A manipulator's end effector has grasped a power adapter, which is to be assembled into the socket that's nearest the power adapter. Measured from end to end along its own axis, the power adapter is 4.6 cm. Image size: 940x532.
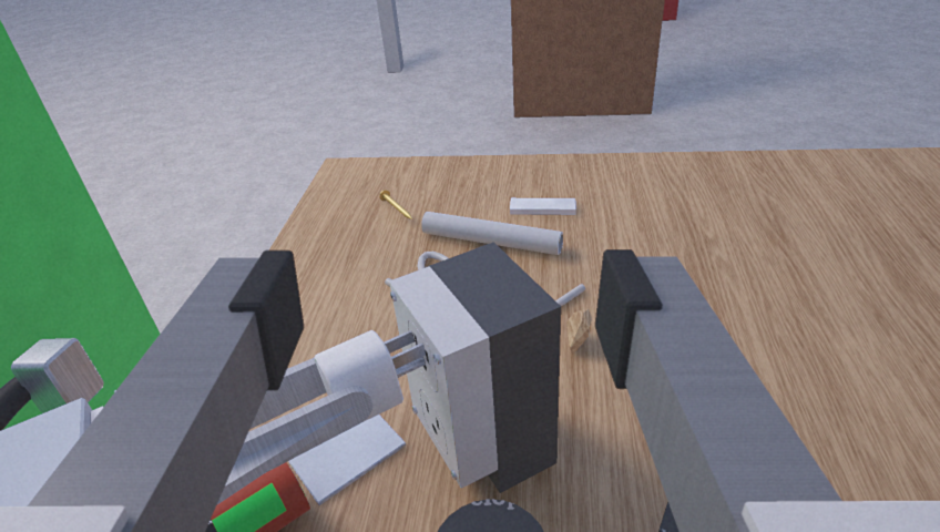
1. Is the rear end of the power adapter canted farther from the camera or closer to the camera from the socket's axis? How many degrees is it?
0°
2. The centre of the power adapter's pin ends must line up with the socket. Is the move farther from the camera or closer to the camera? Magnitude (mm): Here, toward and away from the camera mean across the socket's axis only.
Hard to tell from this view: probably between 5.0 mm closer and 5.0 mm farther. A closer look or another angle would help.
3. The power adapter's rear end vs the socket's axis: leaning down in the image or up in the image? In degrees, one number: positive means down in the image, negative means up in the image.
2
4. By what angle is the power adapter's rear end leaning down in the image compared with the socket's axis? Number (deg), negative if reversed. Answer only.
2
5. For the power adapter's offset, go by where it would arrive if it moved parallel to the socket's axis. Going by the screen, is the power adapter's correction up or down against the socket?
The correction is down on the screen.
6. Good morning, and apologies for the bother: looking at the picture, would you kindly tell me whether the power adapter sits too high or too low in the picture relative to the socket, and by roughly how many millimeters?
Too high, by 2.8 mm
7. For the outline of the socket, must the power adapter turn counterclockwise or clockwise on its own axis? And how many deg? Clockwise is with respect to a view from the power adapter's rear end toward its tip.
8° clockwise
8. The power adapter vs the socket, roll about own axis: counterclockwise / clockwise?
Counterclockwise
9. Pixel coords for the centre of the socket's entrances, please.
[422, 356]
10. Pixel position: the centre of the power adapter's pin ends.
[421, 350]
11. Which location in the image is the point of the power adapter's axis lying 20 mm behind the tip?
[382, 368]
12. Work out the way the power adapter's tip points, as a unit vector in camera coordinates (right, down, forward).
[0.86, -0.37, 0.35]
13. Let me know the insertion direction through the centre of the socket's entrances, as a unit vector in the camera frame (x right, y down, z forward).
[0.88, -0.33, 0.34]
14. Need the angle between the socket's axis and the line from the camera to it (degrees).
77
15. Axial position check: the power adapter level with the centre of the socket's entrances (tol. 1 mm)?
Yes
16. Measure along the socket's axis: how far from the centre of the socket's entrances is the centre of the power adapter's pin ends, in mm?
0.4 mm
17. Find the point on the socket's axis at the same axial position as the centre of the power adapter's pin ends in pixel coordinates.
[421, 356]
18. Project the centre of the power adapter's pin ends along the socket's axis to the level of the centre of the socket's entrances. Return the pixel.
[421, 350]
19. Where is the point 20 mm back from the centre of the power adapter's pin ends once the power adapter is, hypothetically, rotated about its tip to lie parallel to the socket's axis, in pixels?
[381, 366]
